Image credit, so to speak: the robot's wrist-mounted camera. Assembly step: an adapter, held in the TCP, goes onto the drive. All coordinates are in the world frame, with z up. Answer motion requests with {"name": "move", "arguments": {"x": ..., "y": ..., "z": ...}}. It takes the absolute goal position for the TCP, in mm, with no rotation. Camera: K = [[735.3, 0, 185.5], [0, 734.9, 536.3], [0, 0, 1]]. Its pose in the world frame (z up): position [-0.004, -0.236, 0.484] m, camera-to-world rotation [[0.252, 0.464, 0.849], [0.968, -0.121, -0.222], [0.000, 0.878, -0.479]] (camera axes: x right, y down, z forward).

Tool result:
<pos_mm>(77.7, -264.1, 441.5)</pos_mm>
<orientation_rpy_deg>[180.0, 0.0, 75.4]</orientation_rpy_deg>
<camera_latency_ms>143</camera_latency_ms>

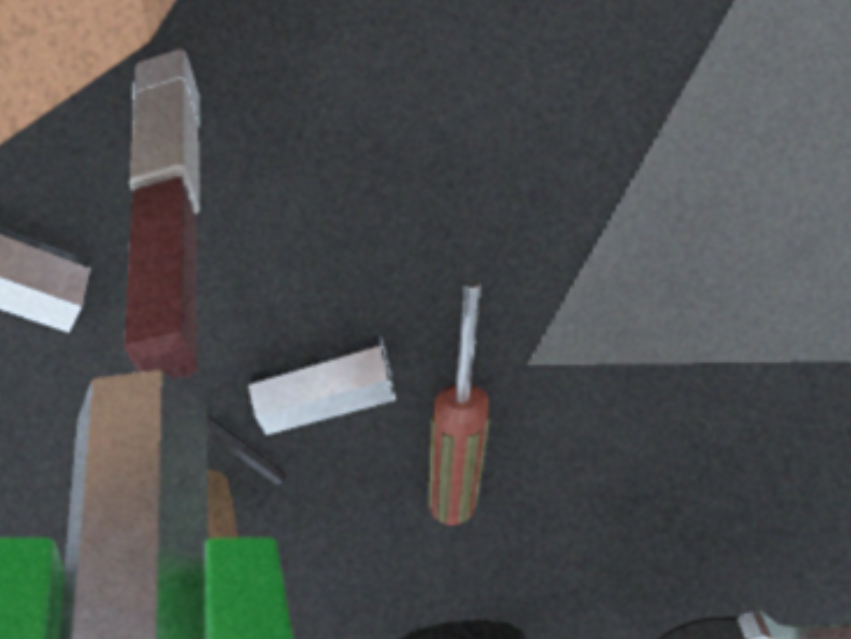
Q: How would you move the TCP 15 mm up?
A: {"name": "move", "arguments": {"x": 77.7, "y": -264.1, "z": 456.5}}

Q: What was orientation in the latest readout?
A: [180.0, 0.0, 75.4]
